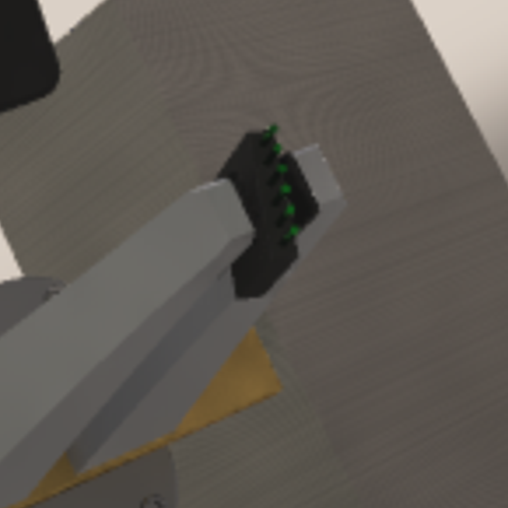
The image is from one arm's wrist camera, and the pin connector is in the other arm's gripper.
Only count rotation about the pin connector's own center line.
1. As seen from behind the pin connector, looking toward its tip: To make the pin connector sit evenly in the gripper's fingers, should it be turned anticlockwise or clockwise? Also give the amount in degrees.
Clockwise, 15°
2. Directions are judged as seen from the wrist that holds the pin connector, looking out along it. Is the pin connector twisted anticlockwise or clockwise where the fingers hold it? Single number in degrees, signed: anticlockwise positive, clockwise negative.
15
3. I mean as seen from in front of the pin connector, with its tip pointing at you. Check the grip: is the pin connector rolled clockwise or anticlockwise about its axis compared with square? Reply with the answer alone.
Clockwise
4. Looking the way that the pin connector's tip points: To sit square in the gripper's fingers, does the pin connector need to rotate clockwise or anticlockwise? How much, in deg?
Clockwise, 15°
